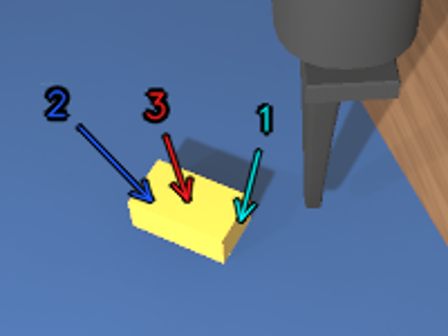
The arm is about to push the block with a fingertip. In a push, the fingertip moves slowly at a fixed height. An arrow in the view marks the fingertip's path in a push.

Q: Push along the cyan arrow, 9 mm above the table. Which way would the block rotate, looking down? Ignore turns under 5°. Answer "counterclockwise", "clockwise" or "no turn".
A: clockwise
